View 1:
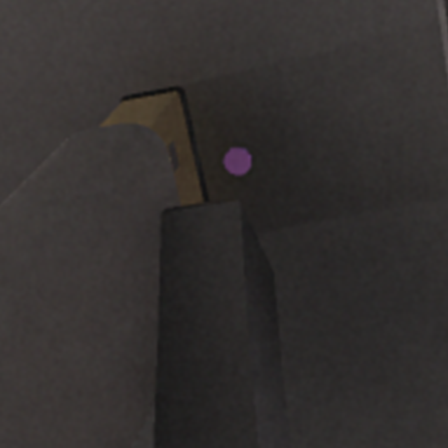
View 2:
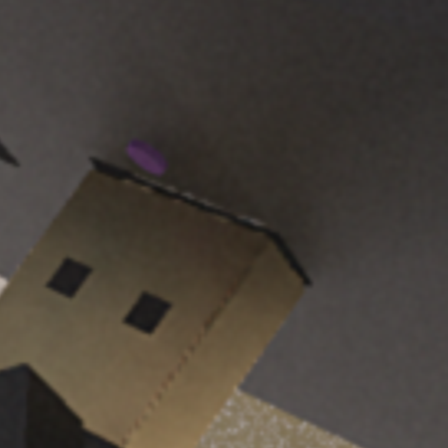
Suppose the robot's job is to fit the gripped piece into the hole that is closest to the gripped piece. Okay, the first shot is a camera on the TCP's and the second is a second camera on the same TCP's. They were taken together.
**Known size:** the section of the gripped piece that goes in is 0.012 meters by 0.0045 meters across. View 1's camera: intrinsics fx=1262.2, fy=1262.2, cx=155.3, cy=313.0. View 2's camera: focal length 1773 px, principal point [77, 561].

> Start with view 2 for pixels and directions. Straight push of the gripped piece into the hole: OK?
Yes. It's lined up and straight, so push it straight in.
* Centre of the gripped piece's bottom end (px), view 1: [167, 173]
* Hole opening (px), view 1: [169, 171]
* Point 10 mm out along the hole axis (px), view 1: [140, 214]
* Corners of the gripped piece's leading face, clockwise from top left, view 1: [120, 101], [179, 90], [213, 243], [157, 251]
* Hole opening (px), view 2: [198, 220]
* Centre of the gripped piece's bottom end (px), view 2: [198, 225]
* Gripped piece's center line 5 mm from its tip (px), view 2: [137, 308]
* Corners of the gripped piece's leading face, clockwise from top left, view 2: [90, 163], [273, 234], [310, 289], [131, 216]
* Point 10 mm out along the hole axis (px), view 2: [76, 388]
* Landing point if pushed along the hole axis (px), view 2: [200, 222]
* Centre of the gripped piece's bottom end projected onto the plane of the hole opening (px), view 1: [168, 172]
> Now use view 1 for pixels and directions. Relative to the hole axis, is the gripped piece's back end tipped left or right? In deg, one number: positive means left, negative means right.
0
